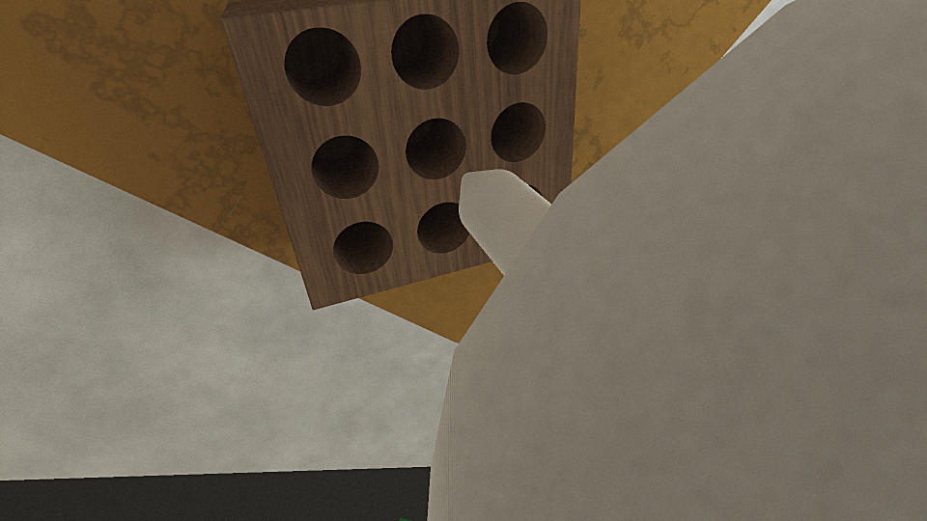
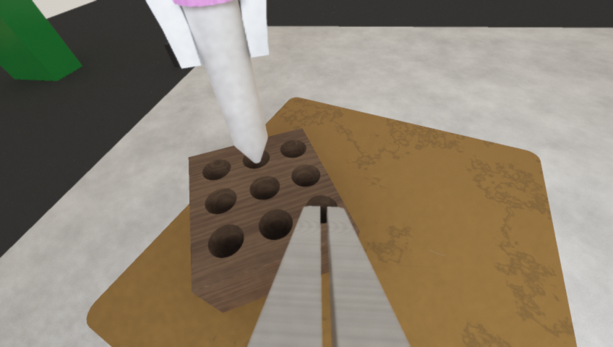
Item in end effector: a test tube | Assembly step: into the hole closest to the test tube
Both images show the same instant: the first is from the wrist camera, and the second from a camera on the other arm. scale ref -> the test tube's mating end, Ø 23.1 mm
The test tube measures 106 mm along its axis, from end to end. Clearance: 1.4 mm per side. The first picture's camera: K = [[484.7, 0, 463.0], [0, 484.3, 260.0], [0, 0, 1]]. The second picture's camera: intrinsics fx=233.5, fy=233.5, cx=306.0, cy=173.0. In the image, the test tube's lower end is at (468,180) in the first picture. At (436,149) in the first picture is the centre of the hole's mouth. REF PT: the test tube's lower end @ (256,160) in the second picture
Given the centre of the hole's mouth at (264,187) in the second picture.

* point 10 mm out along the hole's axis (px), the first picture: (444,157)
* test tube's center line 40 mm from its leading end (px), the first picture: (519,230)
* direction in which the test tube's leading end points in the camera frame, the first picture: [-0.35, -0.50, 0.79]
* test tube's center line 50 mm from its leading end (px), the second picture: (239,100)
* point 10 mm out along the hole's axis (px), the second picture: (262,180)
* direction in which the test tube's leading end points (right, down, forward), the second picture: [0.04, 0.65, 0.76]
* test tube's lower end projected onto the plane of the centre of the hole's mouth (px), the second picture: (265,188)
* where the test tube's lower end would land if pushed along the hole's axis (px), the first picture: (439,149)
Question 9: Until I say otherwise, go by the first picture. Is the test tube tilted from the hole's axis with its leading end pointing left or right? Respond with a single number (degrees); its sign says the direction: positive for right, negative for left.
0
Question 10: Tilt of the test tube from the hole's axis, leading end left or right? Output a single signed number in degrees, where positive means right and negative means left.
0
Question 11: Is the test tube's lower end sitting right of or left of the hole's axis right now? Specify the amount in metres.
right, 0.0011 m
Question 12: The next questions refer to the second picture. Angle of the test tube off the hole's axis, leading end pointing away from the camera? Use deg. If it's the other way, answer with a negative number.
0
